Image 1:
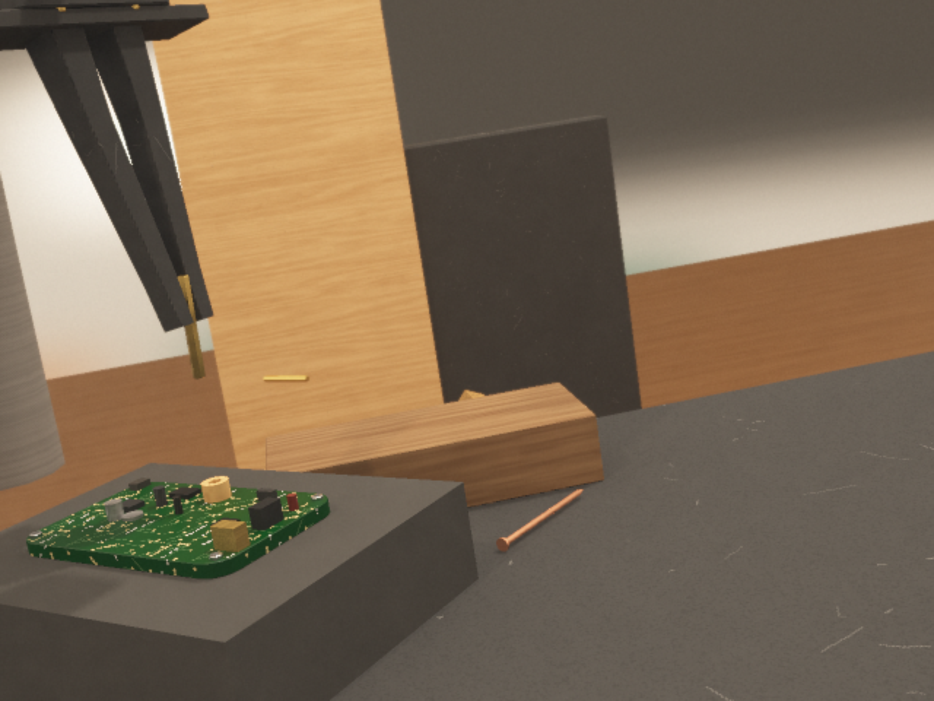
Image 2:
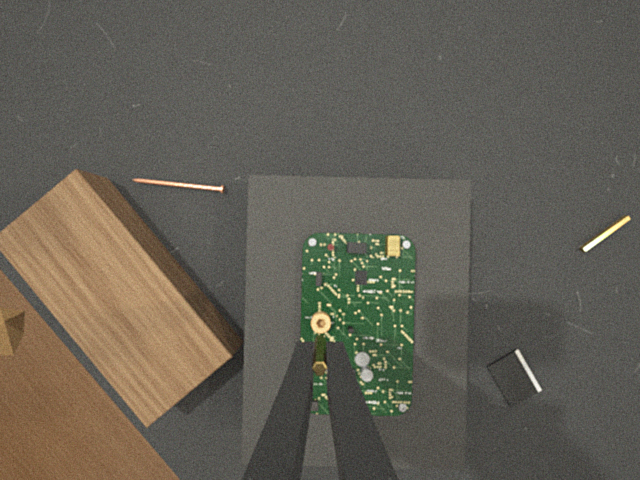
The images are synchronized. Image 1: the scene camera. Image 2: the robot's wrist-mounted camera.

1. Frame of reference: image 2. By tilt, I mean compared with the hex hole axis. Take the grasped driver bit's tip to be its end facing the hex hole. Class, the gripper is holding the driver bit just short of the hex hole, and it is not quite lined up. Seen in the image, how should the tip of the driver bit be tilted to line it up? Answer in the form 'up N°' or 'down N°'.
up 2.2°

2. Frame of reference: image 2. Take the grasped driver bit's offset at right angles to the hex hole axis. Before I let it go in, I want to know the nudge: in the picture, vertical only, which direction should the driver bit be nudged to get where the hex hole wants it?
Down
